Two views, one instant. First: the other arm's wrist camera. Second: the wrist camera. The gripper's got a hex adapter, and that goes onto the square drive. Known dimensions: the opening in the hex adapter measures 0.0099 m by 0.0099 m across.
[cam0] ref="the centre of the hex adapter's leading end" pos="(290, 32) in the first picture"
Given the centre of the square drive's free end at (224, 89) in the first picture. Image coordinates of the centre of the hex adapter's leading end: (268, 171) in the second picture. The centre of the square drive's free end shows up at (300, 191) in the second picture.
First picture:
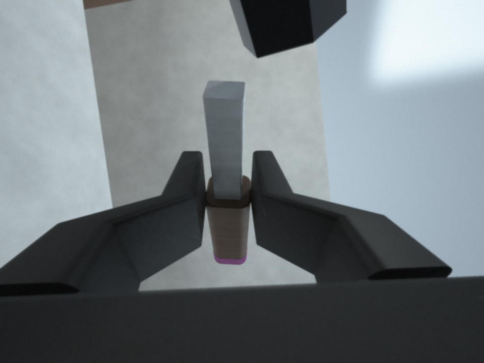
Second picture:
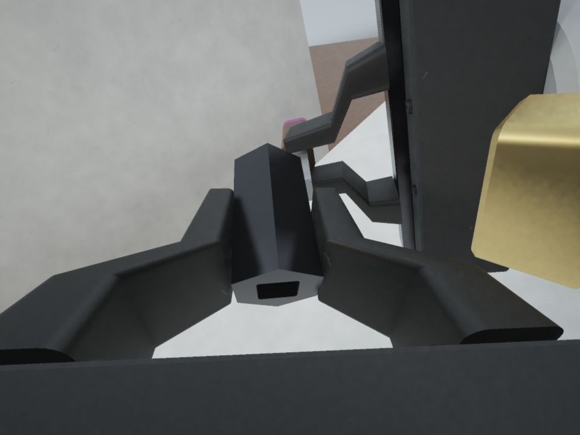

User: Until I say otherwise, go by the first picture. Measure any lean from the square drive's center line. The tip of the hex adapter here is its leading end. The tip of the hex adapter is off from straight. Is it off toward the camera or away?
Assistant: away
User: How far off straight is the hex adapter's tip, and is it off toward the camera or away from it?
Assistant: 3°, away from the camera
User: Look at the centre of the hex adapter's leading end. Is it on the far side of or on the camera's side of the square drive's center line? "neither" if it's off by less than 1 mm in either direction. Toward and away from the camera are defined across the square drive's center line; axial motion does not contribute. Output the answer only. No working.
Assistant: Far side
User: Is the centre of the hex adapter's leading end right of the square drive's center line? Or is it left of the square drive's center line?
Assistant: Right
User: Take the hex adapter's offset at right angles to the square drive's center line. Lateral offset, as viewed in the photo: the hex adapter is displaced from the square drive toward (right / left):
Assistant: Right
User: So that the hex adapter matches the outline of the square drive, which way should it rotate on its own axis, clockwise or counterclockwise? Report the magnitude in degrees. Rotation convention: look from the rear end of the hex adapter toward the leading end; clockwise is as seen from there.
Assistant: Counterclockwise, 13°
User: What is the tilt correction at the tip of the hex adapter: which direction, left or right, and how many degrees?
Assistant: Left, 21°
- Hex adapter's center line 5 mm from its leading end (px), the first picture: (285, 6)
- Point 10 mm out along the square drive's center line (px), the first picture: (223, 41)
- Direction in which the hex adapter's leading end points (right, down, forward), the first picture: [0.34, 0.62, 0.70]
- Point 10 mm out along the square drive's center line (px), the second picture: (301, 204)
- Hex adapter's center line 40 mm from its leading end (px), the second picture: (277, 288)
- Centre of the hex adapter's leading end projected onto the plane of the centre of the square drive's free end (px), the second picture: (270, 160)
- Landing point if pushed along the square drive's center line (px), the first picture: (283, 77)
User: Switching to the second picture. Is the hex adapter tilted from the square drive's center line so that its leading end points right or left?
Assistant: Left
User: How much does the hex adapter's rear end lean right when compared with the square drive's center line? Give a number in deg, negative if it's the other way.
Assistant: 7
